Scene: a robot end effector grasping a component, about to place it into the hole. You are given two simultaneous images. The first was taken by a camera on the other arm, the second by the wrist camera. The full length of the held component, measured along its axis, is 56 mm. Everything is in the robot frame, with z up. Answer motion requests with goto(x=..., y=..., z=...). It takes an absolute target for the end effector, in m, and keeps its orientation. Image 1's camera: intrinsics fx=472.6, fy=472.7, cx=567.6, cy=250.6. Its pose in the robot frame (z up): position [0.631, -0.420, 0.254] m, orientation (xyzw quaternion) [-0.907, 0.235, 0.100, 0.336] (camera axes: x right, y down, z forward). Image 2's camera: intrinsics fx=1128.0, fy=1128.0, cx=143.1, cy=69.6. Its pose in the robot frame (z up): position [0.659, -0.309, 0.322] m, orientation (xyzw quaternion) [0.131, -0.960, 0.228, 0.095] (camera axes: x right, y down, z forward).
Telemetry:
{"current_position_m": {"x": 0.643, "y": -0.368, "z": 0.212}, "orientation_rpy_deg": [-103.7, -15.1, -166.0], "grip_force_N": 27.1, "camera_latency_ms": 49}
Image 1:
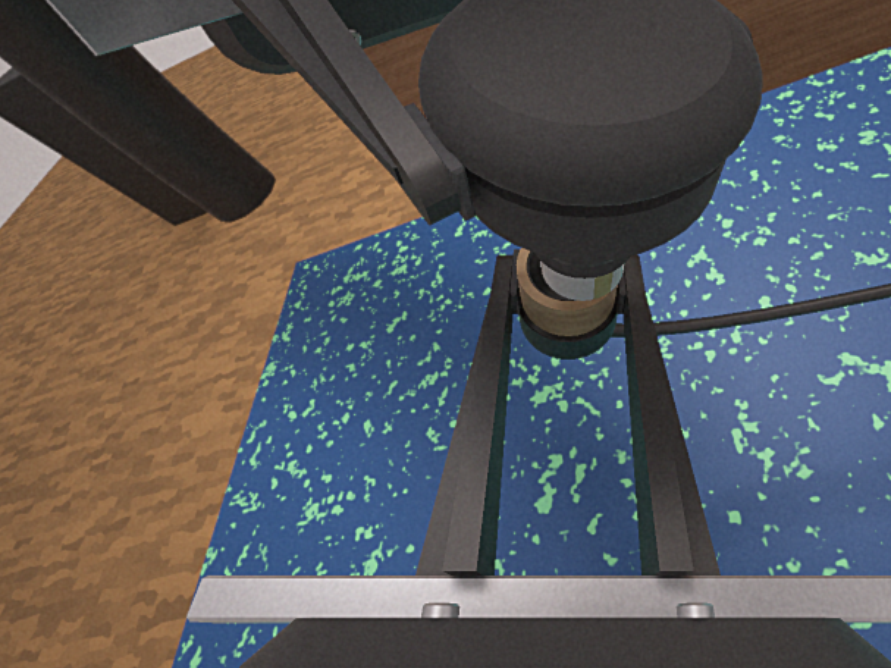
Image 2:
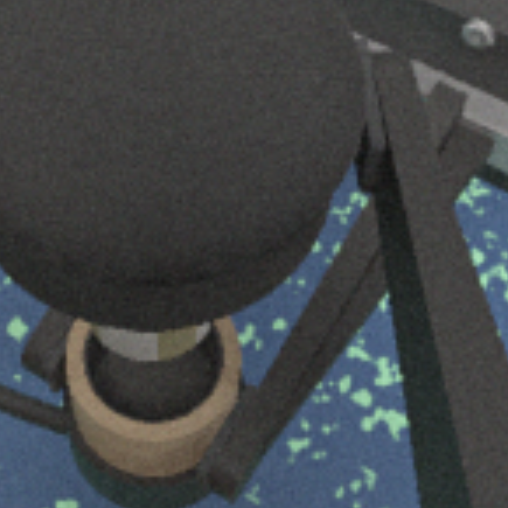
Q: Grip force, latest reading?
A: 27.1 N
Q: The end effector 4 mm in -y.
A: goto(x=0.643, y=-0.372, z=0.212)
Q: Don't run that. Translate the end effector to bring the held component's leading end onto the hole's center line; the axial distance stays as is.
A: goto(x=0.642, y=-0.363, z=0.213)
